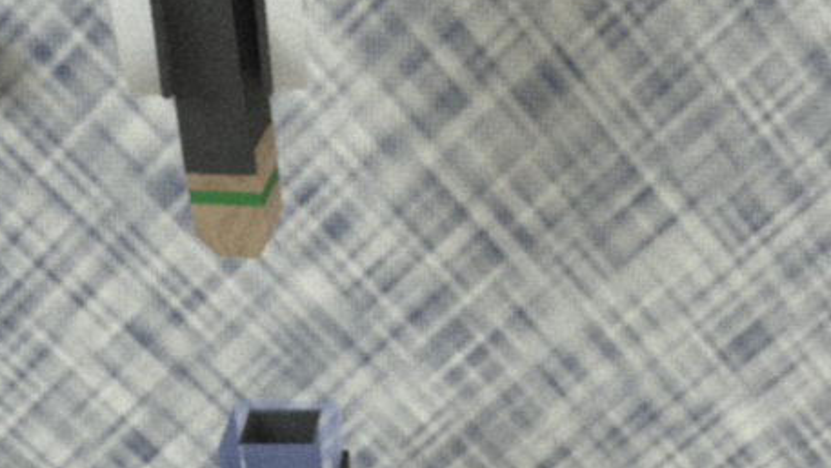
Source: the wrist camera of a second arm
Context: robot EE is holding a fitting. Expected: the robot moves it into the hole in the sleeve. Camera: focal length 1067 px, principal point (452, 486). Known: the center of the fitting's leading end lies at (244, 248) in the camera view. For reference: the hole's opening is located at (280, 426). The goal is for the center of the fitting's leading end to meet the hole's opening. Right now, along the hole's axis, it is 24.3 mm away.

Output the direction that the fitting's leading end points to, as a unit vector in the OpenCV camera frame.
[0.01, 0.78, 0.63]
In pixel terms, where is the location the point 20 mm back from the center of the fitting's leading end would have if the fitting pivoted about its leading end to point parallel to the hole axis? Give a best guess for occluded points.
(227, 88)
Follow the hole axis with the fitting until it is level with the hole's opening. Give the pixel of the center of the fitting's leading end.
(261, 412)
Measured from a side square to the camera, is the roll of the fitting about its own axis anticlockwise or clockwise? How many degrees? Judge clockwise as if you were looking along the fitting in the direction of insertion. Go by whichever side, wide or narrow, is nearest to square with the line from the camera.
Clockwise, 17.5°
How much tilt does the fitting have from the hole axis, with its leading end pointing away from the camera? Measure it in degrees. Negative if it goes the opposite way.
6.7
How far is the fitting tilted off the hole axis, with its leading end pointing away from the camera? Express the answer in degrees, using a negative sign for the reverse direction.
6.7
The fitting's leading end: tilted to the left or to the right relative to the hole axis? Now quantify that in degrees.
Right, 1.6°
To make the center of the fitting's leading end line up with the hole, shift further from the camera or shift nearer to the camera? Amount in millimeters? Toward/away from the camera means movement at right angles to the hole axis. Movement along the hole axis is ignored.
Nearer, 5 mm
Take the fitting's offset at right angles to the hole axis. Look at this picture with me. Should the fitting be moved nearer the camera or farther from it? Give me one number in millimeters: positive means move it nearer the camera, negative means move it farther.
+5 mm
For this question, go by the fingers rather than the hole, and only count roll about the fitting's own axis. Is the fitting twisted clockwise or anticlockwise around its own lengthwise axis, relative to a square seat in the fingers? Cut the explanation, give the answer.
Clockwise
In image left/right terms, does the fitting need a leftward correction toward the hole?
No
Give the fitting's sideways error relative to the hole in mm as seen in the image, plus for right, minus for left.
-2 mm
